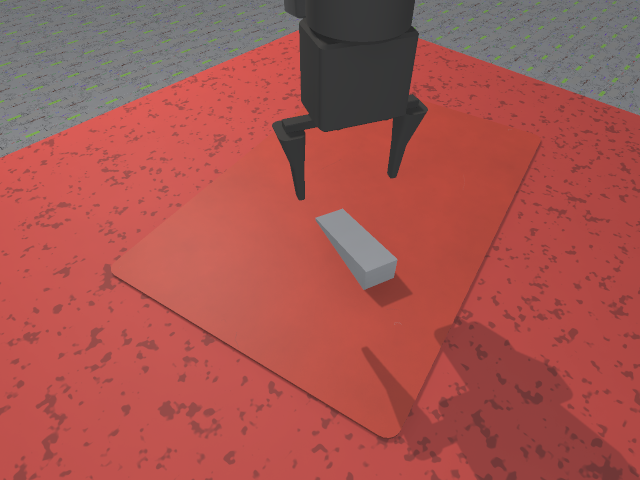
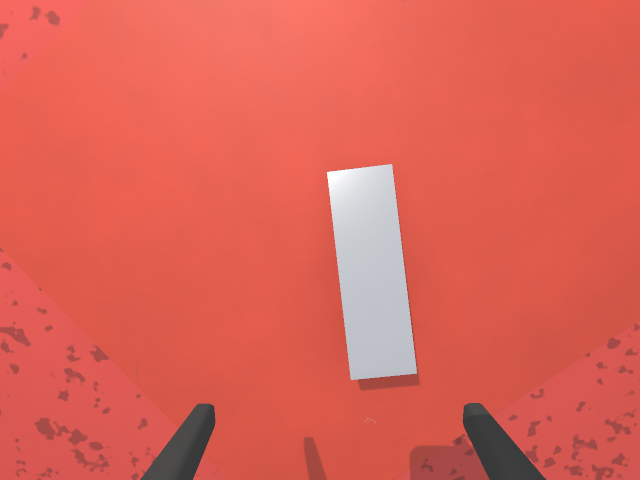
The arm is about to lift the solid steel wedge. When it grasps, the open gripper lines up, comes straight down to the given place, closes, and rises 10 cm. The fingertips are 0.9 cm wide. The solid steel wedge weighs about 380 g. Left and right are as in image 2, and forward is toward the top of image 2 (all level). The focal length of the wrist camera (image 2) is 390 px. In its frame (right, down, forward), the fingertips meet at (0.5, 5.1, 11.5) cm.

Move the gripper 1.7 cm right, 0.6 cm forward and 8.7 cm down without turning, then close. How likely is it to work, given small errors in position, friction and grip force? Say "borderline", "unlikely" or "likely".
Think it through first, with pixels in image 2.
Open fingertips: (295, 295) and (439, 294)
Their height above the table: 1.2 cm
Way in: clear.
The fingers overlap it by 0.7 cm from their tips.
Width at the pads: 3.3 cm
Once gripped, the pads press on it about 5° from head-on.
Weight: about 380 g
Center of mass: (372, 293), 0.1 cm horizontally from the middle of where it's gripped
The pads can hold that.
Answer: likely

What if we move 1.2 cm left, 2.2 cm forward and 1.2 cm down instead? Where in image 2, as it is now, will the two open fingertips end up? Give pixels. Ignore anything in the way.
(183, 329) and (415, 327)

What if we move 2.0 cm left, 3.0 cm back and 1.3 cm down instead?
(174, 466) and (385, 466)

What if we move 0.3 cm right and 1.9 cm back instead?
(228, 468) and (469, 469)
